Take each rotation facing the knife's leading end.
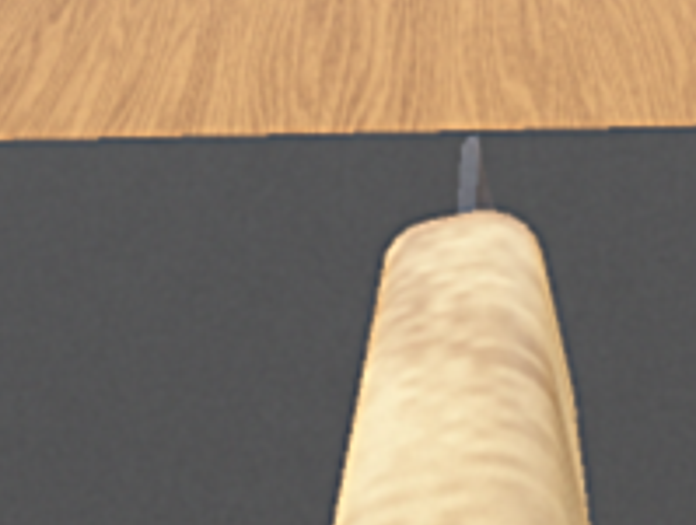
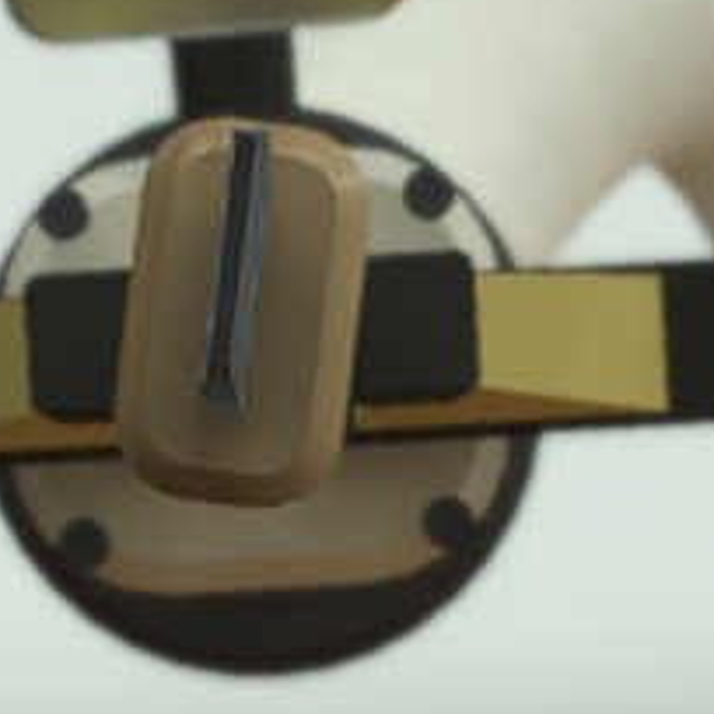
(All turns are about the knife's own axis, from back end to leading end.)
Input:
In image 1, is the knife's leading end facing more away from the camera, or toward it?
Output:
away
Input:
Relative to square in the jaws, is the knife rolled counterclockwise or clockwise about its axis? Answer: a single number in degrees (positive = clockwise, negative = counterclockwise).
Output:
+11
